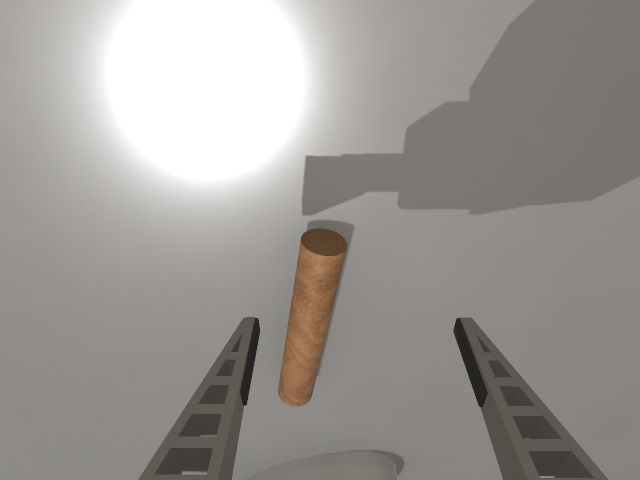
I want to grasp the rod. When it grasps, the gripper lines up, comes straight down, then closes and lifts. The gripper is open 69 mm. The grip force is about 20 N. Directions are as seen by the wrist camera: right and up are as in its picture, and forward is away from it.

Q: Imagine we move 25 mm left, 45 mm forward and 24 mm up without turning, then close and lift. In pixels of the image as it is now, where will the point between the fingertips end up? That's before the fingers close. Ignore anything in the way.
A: (295, 251)

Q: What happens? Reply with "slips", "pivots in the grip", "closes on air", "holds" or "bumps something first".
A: holds

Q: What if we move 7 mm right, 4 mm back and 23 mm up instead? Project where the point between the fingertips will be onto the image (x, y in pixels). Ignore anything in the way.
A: (376, 260)
